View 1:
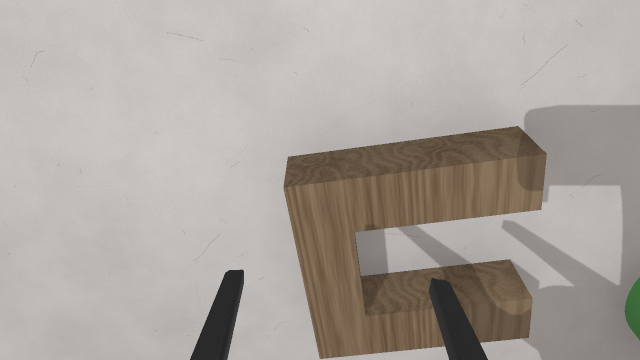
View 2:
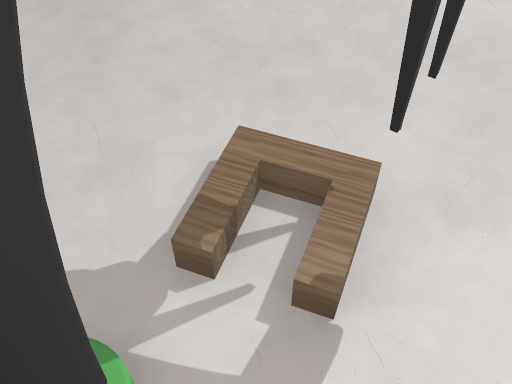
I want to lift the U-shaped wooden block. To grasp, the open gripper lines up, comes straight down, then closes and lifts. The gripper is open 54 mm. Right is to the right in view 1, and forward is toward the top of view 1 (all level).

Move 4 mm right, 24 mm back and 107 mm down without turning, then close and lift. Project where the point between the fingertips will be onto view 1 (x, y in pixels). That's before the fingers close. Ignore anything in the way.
(338, 178)

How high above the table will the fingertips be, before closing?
7 mm

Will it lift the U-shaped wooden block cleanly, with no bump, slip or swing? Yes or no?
No

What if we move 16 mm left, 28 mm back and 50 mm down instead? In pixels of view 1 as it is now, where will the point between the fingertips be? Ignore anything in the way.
(294, 250)

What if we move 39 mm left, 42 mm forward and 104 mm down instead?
(243, 50)

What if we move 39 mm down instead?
(333, 208)

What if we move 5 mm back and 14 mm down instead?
(335, 265)
